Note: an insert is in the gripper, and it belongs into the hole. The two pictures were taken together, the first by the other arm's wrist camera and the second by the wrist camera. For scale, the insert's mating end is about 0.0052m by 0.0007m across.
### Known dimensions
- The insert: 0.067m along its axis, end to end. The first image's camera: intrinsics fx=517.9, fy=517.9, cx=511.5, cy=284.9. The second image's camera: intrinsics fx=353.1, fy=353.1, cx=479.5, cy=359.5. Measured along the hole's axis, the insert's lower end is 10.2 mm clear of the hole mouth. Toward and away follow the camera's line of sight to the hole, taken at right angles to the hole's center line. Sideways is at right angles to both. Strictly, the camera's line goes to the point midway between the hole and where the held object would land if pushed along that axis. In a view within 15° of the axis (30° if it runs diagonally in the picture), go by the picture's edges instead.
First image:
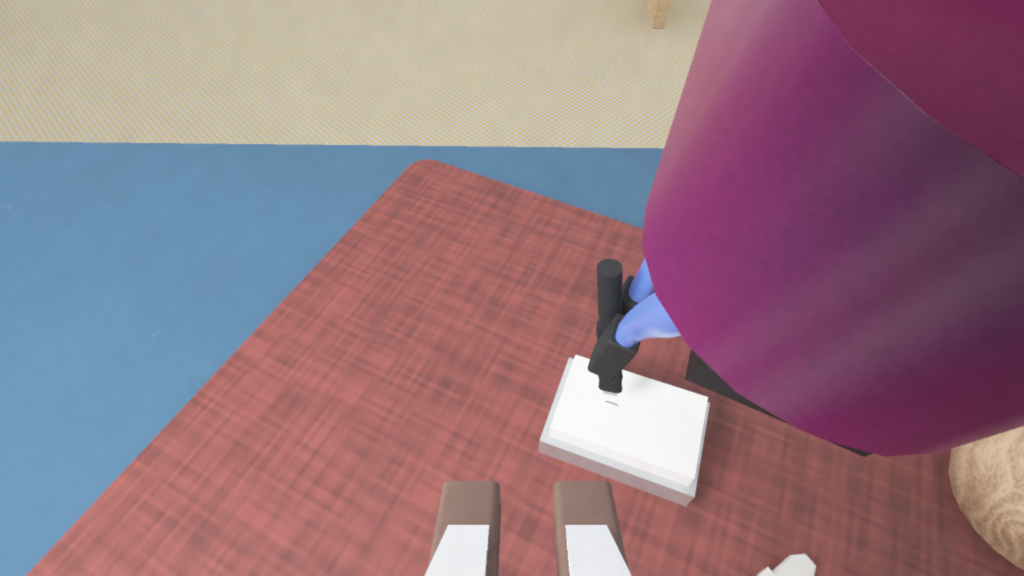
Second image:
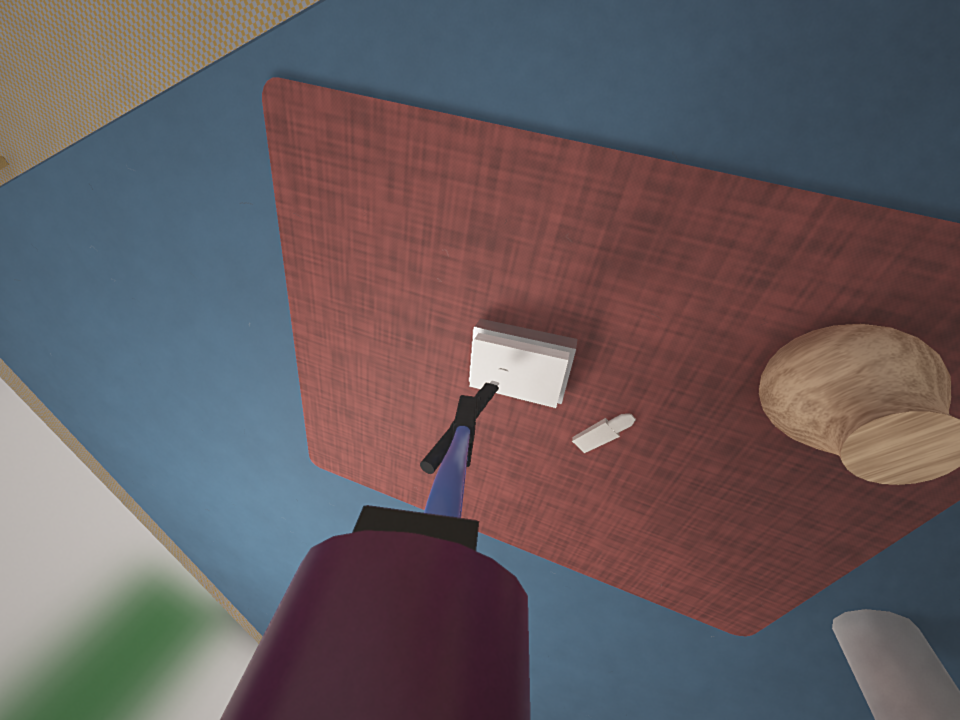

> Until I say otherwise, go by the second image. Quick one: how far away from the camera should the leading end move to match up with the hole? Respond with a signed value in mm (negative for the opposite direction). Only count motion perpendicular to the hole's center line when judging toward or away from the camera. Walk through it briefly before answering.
The second image: leading end at (495, 381), hole at (503, 369)
The first image: leading end at (610, 394), hole at (612, 402)
Let g be the gap along the axis, d the offset away from the second image's camera, and s the offset to the right in the second image
s ≈ -1.2 mm
In the second image it looks 7.8 mm out along the axis: 0.56 g + 0.83 d = 7.8
In the first image it looks 2.5 mm out along the axis: 0.44 g - 0.88 d - 0.18 s = 2.5
Solving: g = 10.2 mm, d = 2.5 mm
Answer: -2.5

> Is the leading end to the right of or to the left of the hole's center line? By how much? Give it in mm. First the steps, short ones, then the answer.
Leading end at (495, 381), hole at (503, 369)
Gap along the axis ≈ 10.2 mm
Pushed straight in, it lands at (500, 372)
Its miss has a component of 2.2 px to the left
Scale that way ≈ 1.8 px/mm
Offset = 2.2 / 1.8 = 1.2 mm
Answer: 1.2 mm left
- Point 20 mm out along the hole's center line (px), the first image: (621, 377)
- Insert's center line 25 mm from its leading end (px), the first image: (610, 356)
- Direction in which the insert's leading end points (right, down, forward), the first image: [0.15, 0.64, 0.75]
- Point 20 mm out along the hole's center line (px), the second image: (494, 389)
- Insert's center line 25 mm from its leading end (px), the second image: (474, 407)
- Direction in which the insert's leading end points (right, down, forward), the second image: [0.43, -0.45, 0.79]
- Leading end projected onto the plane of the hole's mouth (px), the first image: (606, 406)

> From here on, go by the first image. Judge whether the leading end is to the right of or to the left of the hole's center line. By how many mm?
1.7 mm left
